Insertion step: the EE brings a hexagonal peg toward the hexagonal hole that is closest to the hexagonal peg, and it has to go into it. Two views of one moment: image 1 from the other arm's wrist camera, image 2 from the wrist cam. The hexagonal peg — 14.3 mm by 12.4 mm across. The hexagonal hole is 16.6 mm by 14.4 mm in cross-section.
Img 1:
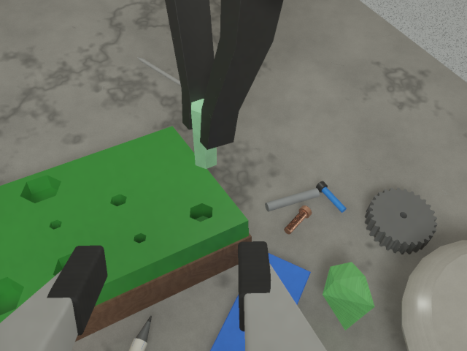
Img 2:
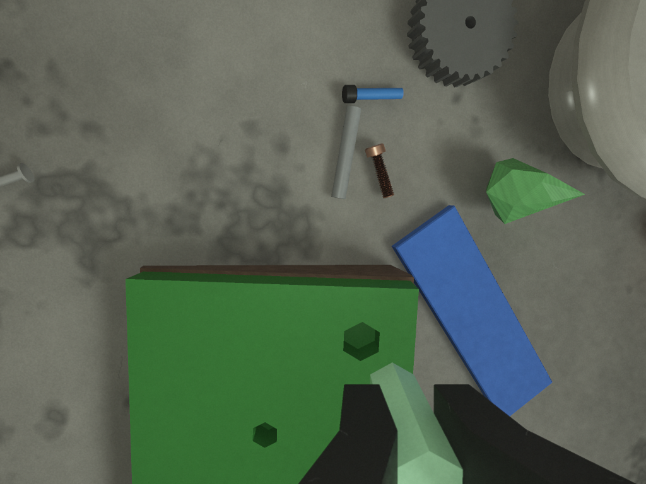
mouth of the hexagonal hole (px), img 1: (201, 212)
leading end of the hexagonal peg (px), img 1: (206, 160)
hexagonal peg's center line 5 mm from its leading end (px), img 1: (205, 154)
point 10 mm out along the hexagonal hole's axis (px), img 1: (200, 201)
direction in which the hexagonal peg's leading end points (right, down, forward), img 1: [0.01, 0.75, 0.66]
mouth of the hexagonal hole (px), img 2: (361, 341)
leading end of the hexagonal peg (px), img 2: (391, 386)
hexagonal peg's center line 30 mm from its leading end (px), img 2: (417, 457)
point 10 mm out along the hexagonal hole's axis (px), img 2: (364, 351)
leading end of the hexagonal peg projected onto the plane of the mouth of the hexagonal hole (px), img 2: (372, 330)
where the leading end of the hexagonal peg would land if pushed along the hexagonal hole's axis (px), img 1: (210, 213)
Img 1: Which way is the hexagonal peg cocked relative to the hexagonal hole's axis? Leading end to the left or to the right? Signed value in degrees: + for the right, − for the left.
-1.1
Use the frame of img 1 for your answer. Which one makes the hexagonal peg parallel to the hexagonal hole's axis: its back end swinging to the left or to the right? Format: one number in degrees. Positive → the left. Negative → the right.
+1.1
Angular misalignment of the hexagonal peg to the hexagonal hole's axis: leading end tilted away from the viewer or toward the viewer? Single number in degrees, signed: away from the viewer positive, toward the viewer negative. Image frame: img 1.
-0.8
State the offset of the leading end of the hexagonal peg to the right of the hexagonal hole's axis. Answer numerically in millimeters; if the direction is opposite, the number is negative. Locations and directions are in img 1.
+6.0
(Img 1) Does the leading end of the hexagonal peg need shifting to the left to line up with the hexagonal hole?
yes
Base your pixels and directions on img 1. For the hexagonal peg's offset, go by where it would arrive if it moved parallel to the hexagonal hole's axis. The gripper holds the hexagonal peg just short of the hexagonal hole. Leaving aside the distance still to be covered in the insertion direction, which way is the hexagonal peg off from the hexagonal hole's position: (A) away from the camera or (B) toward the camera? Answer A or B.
B
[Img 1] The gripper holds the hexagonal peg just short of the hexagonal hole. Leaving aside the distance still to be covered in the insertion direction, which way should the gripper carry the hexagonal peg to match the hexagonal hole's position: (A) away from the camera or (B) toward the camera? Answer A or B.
A
